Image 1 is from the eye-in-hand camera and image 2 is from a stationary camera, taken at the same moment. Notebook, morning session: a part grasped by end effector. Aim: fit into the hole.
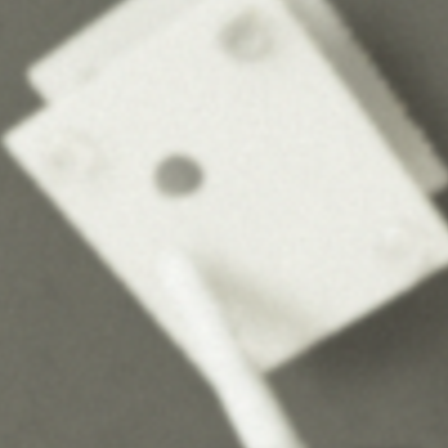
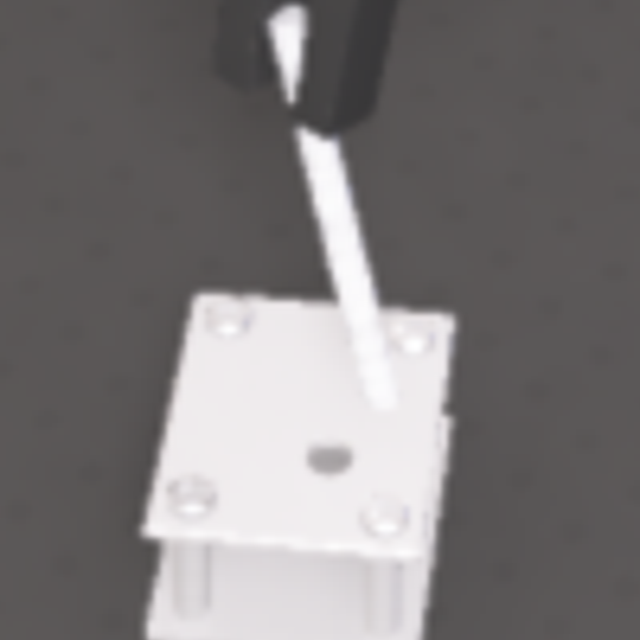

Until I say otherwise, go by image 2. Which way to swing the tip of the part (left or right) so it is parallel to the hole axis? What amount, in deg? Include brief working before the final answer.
Tip at [382, 399]
50 mm back along its center line: [305, 91]
If it were straight, that would be at [390, 132]
The difference has a component of 86.2 px left
At about 7.51 px/mm, that's 86.2 / 7.51 = 11.5 mm
Its back end leans asin(11.5 / 50) = 13° that way, so its tip points right
=> 13° left
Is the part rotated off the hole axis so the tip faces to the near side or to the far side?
Near side
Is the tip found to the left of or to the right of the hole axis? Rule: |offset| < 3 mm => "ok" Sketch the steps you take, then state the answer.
Tip at [382, 399], hole at [329, 456]
Gap along the axis ≈ 3.2 mm
Pushed straight in, it lands at [381, 416]
Its miss has a component of 51.5 px right
Scale that way ≈ 7.23 px/mm
Offset = 51.5 / 7.23 = 7.1 mm
=> Right
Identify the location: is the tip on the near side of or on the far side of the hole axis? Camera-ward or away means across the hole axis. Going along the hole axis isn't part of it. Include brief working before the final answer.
Image 2: tip at [382, 399], hole at [329, 456]
Image 1: tip at [178, 265], hole at [179, 178]
Let g be the gap along the axis, d the offset away from image 2's camera, and s the offset to the right in image 2
s ≈ 7.1 mm
In image 2 it looks 7.7 mm out along the axis: 0.68 g + 0.73 d - 0.01 s = 7.7
In image 1 it looks 1.4 mm across the axis (right is positive): 0.78 d - 0.63 s = 1.4
Solving: g = 3.3 mm, d = 7.5 mm
=> Far side
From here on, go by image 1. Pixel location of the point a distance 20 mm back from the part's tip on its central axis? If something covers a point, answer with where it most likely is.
[221, 346]
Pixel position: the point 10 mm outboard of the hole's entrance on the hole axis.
[174, 215]
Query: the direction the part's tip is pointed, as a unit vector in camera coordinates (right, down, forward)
[-0.30, -0.56, 0.77]
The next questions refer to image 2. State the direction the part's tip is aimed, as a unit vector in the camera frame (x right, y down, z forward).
[0.19, 0.91, 0.36]
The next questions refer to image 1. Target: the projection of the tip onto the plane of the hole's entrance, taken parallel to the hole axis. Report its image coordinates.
[179, 253]
